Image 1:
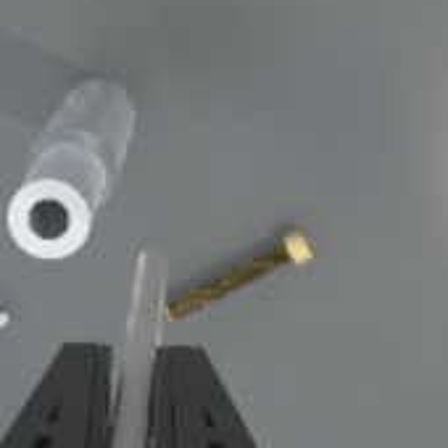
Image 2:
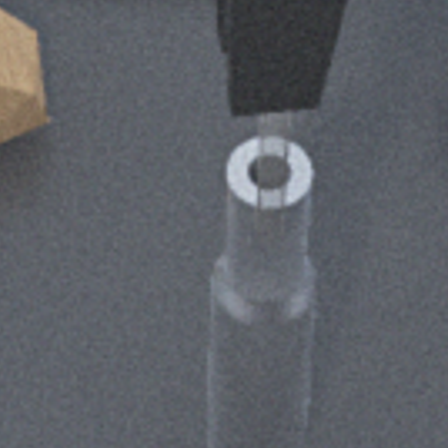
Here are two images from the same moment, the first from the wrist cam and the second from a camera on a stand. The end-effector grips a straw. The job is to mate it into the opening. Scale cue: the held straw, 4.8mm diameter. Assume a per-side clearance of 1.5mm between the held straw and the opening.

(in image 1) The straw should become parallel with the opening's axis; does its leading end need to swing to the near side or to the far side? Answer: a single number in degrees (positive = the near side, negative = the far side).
0.0

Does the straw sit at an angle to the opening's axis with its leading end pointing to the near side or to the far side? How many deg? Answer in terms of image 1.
0.0 degrees
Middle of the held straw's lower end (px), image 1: [152, 262]
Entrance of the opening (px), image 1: [48, 219]
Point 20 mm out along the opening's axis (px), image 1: [32, 254]
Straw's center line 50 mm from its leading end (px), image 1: [135, 391]
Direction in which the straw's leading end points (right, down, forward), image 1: [0.11, -0.30, 0.95]
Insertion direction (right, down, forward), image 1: [0.11, -0.30, 0.95]
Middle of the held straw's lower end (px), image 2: [269, 231]
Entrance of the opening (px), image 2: [269, 171]
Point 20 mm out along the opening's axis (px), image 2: [272, 106]
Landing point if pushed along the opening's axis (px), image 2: [267, 267]
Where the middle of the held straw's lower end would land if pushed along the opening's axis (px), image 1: [155, 241]
